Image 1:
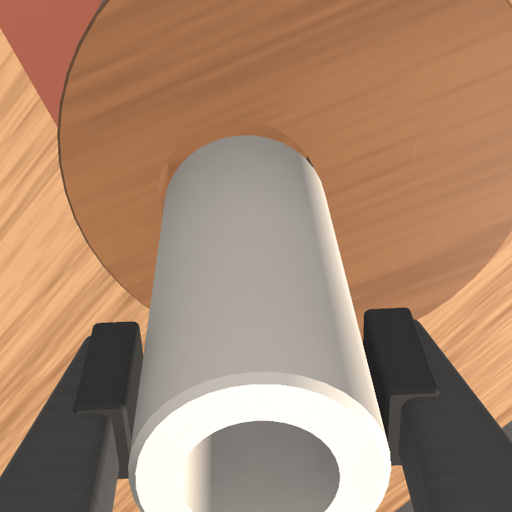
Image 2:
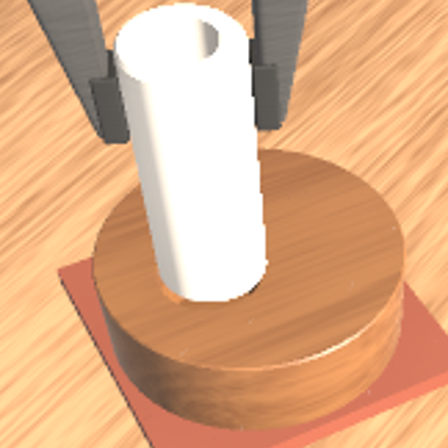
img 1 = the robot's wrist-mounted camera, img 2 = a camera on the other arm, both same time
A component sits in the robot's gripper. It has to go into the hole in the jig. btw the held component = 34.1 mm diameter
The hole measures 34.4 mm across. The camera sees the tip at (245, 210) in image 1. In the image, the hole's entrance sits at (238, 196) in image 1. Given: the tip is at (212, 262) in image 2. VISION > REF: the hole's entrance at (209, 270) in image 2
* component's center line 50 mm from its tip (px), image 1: (253, 359)
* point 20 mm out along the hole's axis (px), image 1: (240, 242)
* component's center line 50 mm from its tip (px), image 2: (192, 126)
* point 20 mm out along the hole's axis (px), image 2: (202, 221)
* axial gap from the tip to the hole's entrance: 0.0044 m
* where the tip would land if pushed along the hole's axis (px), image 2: (213, 272)
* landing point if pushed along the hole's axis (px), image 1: (244, 200)
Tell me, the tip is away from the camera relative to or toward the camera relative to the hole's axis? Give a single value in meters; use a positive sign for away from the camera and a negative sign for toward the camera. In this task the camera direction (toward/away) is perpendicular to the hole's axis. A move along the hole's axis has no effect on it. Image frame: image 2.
-0.0013
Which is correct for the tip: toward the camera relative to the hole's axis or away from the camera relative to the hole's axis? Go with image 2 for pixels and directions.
toward
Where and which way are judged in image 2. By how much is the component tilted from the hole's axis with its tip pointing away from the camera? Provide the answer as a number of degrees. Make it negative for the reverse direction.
0
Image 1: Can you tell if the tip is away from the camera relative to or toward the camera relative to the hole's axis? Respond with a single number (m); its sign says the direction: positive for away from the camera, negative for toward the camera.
0.0012
